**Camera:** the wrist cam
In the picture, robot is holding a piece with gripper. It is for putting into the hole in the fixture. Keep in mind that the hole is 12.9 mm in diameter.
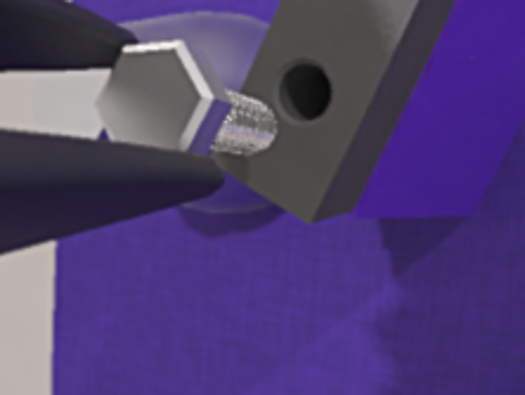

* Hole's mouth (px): (302,92)
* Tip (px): (251,127)
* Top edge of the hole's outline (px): (303,63)
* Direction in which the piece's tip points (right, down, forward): [0.38, 0.08, 0.92]
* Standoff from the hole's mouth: 8.6 mm

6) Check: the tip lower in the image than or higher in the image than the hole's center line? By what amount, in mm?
8.1 mm lower

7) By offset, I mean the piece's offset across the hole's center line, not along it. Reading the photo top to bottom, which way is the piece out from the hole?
Toward the bottom

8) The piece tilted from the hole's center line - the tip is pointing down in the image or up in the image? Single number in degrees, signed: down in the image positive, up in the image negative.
6

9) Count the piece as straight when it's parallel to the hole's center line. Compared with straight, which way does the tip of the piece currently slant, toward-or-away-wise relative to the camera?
Away from the camera

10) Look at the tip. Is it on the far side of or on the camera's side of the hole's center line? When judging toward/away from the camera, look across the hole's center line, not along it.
Far side

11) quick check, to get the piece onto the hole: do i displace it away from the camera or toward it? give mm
toward the camera, 8.1 mm
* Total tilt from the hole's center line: 9°
